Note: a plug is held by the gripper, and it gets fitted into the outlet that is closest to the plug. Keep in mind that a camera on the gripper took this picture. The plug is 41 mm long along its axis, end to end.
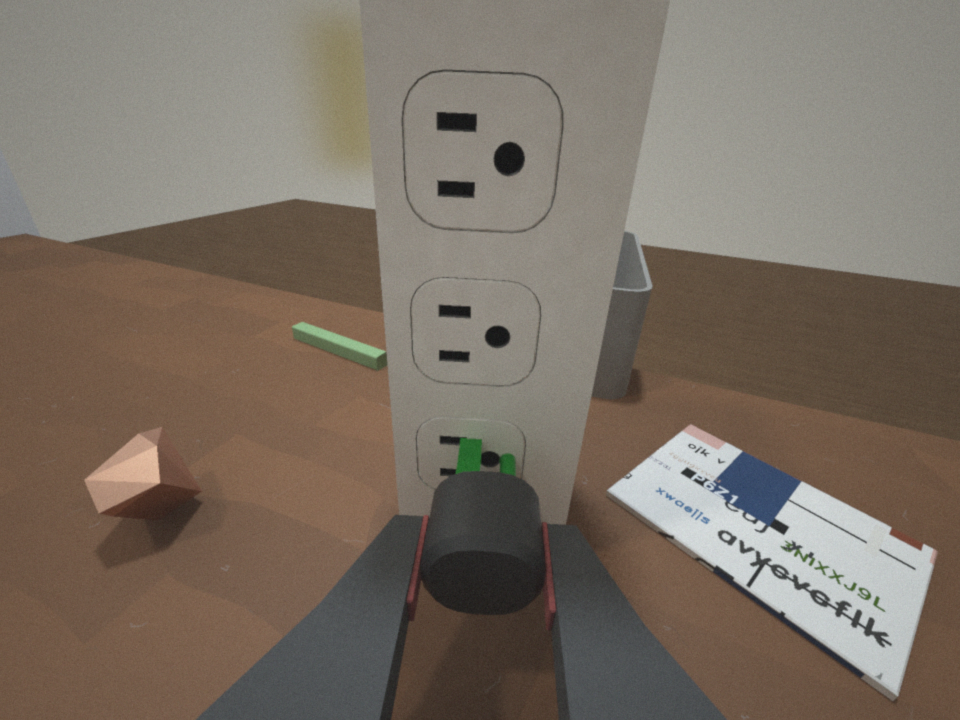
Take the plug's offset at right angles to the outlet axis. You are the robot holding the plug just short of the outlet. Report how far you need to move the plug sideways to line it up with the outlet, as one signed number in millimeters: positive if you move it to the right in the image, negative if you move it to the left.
-5.3 mm
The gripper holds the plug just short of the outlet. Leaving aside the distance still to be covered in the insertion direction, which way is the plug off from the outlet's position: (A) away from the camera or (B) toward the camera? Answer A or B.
B
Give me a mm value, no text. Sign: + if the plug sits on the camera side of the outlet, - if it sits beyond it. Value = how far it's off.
1.1
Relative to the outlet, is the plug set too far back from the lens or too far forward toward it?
Too far forward toward the lens, 1.1 mm.
